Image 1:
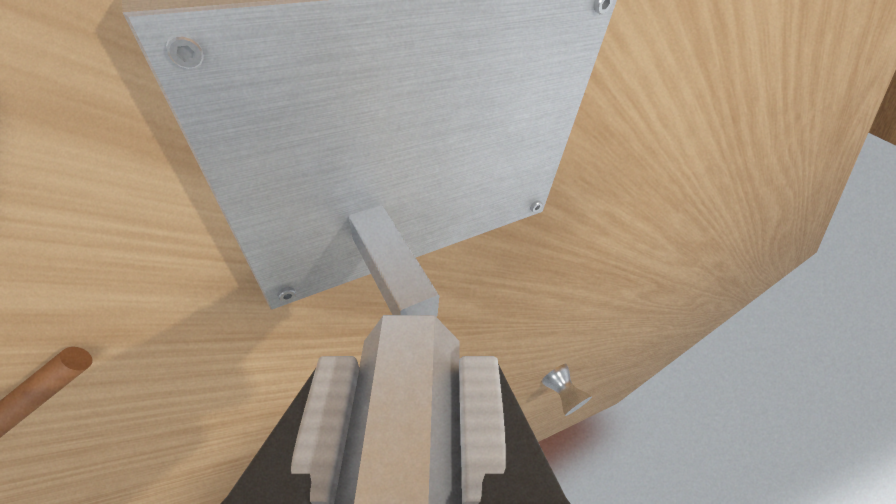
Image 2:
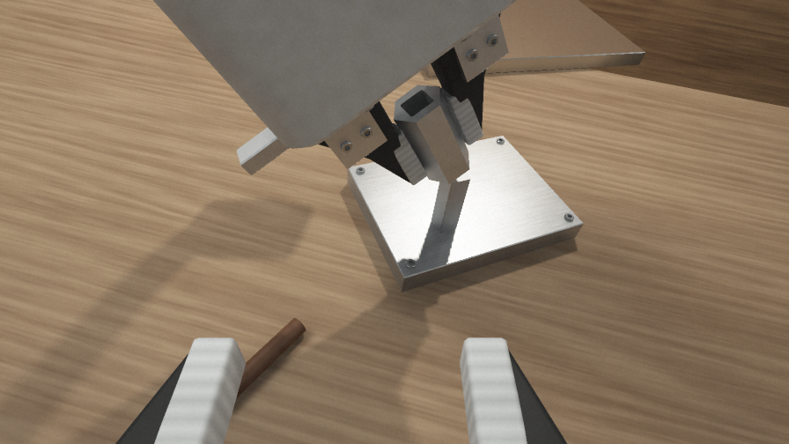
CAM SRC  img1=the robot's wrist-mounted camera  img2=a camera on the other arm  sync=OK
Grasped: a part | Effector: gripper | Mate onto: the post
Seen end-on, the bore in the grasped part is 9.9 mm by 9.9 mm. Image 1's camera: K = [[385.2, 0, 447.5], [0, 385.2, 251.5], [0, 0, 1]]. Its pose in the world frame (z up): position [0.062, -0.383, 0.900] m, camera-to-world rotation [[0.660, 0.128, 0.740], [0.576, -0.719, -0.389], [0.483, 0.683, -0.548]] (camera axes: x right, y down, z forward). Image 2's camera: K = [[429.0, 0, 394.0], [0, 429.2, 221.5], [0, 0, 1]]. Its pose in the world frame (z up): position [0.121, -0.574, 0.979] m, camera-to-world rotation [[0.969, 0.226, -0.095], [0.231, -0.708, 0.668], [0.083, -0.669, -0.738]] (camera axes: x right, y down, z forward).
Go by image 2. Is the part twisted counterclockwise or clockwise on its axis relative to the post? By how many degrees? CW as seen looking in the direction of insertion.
3 degrees counterclockwise

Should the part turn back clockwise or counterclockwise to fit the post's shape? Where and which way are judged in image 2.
clockwise

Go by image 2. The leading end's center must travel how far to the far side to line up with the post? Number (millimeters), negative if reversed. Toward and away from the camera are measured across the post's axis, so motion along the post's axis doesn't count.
2.4

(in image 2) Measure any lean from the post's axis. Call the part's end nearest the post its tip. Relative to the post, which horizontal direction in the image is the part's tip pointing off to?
Right

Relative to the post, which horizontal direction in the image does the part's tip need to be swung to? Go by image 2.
Left

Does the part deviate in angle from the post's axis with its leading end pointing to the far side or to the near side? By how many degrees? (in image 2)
14 degrees to the far side

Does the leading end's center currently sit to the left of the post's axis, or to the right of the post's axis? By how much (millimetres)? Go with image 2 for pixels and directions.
3.9 mm left
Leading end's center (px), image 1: [411, 339]
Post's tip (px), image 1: [419, 313]
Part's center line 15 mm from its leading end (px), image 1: [406, 408]
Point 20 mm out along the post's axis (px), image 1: [464, 391]
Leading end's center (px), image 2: [448, 166]
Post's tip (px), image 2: [456, 173]
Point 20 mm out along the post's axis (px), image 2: [466, 135]
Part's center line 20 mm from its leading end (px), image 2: [431, 132]
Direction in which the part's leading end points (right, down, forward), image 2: [0.42, 0.54, 0.73]
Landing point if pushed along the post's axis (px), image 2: [446, 175]
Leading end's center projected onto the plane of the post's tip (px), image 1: [401, 320]

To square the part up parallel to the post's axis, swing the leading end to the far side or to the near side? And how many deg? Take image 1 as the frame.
15 degrees to the near side

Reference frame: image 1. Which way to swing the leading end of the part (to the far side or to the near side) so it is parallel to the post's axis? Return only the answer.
Near side
